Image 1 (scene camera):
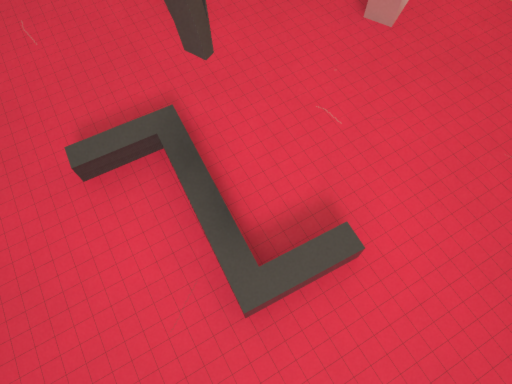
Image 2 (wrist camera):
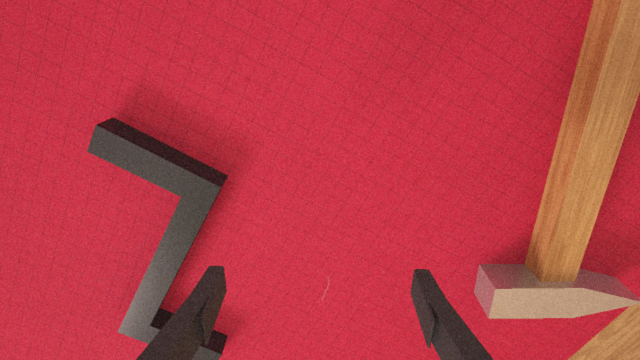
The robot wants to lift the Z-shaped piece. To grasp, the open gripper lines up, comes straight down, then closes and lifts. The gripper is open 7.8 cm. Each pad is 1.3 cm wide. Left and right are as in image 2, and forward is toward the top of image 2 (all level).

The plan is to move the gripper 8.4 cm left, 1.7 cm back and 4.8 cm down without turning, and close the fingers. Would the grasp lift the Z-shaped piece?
Yes

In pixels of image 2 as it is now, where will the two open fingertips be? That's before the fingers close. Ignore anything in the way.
(101, 245) and (239, 248)

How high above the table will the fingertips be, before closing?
1.0 cm

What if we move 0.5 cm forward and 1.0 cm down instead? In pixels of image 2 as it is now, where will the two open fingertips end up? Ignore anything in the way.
(230, 255) and (408, 258)

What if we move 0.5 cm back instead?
(226, 288) and (410, 291)

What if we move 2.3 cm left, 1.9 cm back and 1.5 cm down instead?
(189, 290) and (351, 292)

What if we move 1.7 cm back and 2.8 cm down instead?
(243, 268) and (395, 271)
